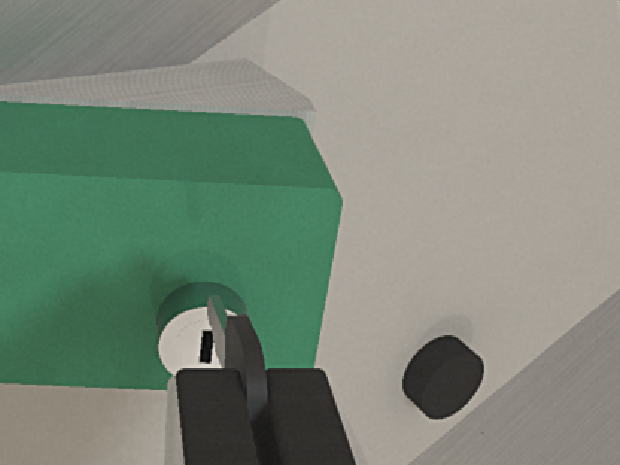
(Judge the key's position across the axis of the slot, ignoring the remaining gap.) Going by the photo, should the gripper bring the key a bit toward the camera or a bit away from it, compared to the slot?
A bit away from the camera, 13.5 mm.

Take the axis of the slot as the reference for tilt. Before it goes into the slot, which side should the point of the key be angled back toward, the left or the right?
It should be angled back toward the right.

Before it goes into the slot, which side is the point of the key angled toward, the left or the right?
It's angled toward the left.

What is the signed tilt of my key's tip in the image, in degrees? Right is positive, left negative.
-4°

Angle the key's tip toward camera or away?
toward

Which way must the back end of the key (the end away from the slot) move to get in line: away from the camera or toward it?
Away from the camera

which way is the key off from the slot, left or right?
right

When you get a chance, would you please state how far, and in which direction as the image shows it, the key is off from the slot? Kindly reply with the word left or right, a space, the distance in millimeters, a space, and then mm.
right 2.6 mm
